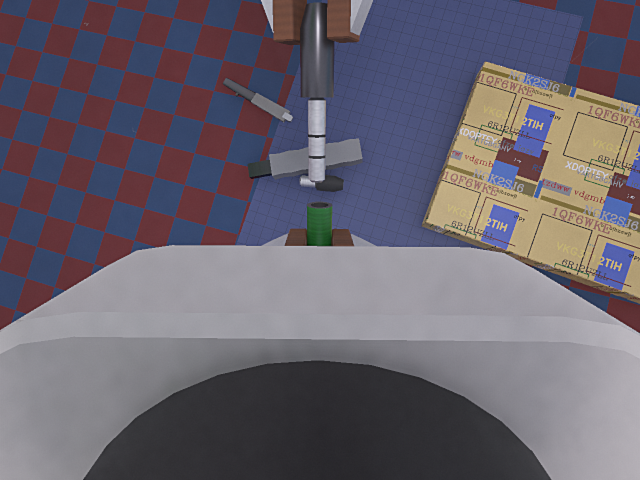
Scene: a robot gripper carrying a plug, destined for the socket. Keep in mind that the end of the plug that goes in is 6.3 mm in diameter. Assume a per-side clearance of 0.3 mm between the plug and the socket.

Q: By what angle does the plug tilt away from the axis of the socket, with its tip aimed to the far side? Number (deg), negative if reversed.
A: 0

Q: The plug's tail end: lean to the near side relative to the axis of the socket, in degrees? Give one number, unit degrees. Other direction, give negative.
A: 0

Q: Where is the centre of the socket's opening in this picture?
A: (319, 205)

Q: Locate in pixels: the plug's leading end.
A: (316, 181)

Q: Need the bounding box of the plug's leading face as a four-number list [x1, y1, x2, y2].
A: [310, 180, 322, 182]

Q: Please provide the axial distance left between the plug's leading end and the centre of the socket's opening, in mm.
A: 8.8

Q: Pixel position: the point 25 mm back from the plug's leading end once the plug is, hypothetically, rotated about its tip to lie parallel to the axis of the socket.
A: (317, 112)

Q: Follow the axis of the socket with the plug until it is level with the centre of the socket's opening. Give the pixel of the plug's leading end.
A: (316, 203)
